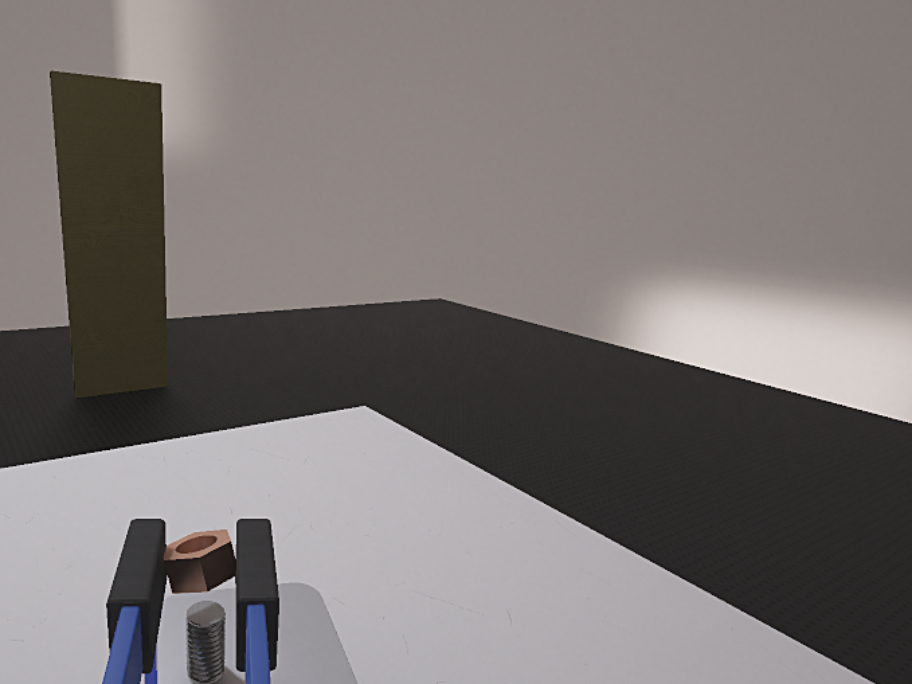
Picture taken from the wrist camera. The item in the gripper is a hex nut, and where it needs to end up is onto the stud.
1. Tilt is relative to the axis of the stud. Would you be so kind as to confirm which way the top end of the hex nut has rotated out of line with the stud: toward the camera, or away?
Away
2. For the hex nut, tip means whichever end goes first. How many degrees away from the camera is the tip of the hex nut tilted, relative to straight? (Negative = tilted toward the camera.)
-14°
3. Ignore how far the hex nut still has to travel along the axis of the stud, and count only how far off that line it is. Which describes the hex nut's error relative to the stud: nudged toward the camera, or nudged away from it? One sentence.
It's nudged toward the camera.
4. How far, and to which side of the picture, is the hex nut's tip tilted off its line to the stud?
13° to the right
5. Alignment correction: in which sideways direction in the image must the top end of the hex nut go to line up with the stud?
Right
